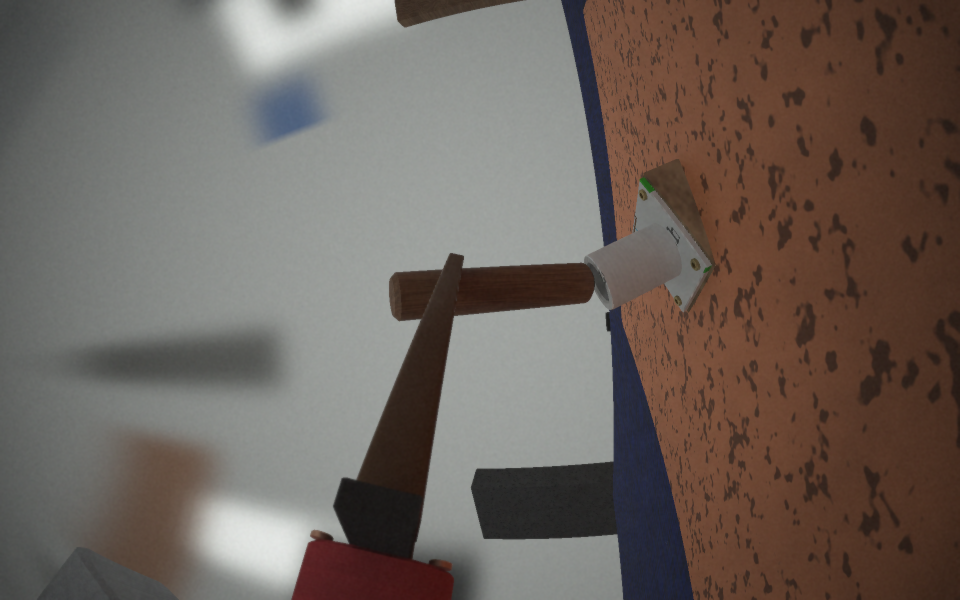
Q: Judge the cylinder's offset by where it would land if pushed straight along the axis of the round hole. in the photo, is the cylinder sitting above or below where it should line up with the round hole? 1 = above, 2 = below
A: 1

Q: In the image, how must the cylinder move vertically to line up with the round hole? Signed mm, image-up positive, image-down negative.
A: -3 mm

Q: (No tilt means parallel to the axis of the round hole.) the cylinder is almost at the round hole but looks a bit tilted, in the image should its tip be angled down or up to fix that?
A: its tip should be angled up.

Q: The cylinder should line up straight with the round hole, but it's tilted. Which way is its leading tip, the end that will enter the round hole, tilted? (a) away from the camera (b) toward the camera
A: a

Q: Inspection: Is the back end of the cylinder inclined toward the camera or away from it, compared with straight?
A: The back end is inclined 26° toward the camera.

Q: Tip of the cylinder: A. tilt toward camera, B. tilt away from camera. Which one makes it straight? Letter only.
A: A
